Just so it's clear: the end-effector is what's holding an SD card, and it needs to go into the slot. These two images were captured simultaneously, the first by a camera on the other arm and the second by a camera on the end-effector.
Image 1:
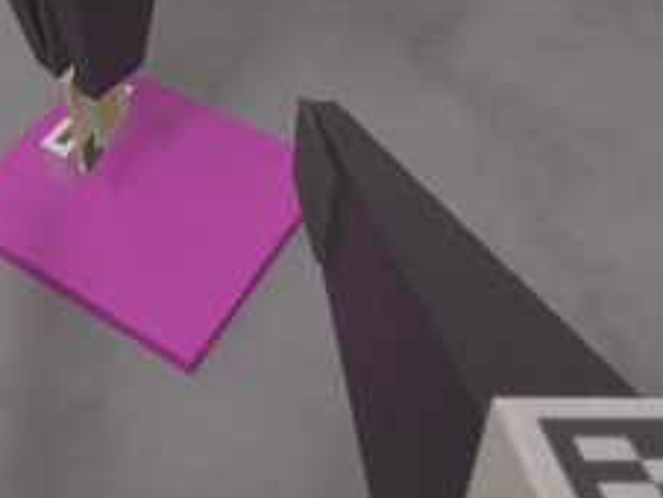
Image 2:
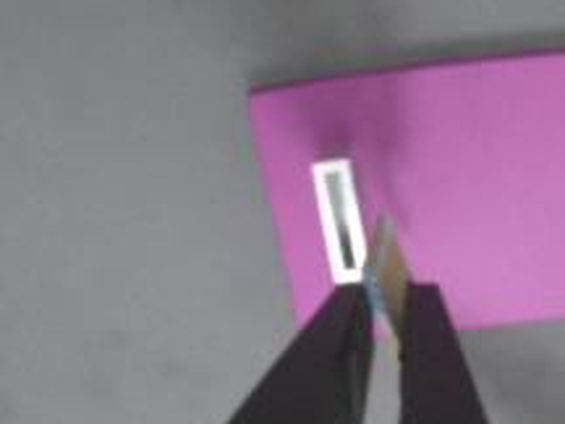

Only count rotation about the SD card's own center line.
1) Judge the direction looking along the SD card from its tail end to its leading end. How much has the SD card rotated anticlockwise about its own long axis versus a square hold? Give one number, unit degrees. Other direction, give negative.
+18
